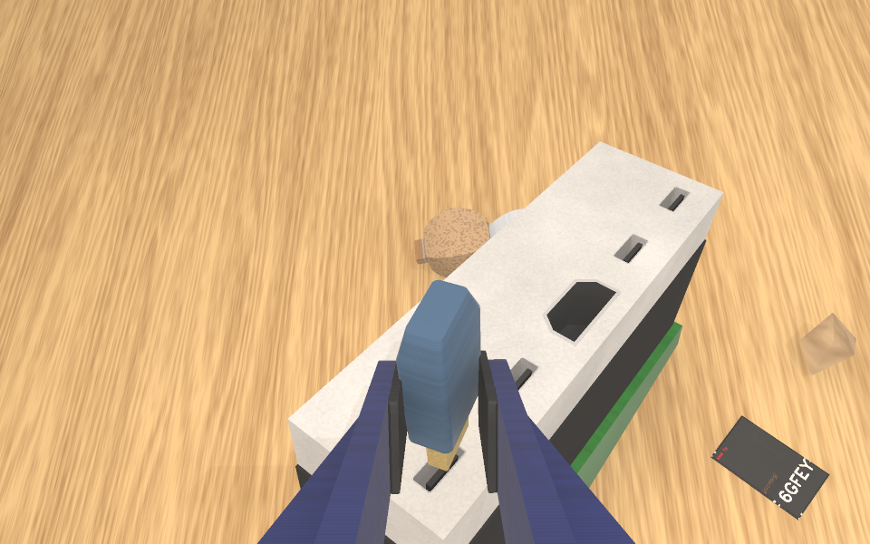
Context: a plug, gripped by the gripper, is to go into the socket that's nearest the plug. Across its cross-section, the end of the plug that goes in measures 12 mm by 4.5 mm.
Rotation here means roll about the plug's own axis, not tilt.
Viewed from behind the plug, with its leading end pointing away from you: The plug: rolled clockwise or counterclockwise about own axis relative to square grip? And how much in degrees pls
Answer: clockwise, 23°
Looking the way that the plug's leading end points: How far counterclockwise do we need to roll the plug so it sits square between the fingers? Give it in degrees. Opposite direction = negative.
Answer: 23
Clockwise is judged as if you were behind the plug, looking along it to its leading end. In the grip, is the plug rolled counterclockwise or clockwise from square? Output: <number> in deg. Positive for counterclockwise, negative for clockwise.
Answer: -23
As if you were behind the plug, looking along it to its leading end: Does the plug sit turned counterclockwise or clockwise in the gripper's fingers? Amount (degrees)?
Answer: clockwise, 23°
